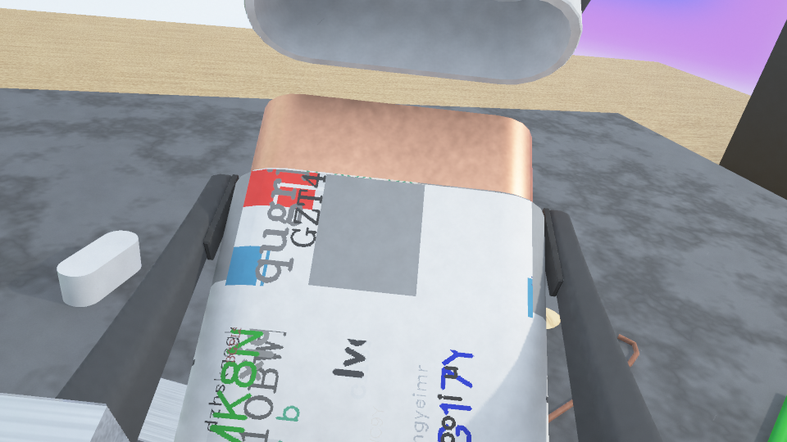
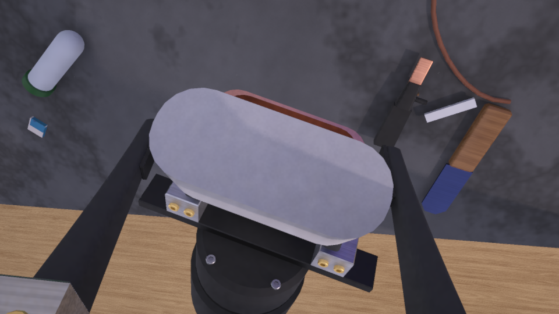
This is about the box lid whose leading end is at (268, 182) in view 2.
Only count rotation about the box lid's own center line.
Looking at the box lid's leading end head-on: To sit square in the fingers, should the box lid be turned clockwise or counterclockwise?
clockwise
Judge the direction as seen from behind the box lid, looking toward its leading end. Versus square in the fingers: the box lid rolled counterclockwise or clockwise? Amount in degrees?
clockwise, 14 degrees
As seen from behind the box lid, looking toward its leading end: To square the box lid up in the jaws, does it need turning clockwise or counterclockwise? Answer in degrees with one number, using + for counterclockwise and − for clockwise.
14
